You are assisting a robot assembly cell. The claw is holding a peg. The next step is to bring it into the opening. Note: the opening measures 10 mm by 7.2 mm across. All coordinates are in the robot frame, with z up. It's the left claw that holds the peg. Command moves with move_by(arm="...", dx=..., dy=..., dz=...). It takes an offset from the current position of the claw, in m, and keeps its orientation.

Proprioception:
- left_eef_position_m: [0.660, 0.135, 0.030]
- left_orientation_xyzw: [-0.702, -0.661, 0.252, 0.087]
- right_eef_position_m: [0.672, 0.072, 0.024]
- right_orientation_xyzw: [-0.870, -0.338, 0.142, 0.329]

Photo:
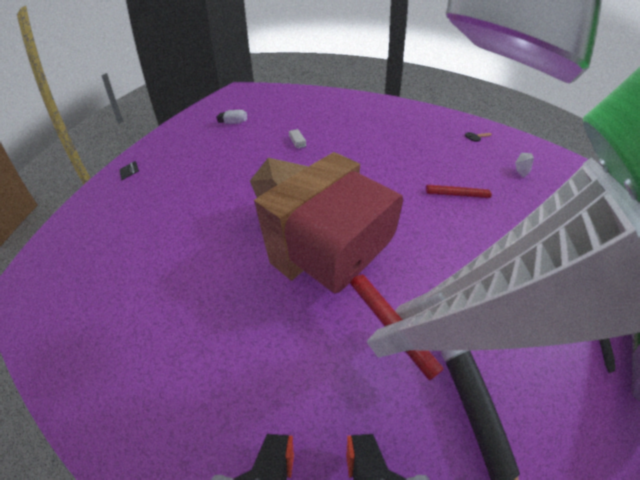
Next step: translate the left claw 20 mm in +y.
move_by(arm="left", dx=0.000, dy=0.020, dz=0.000)
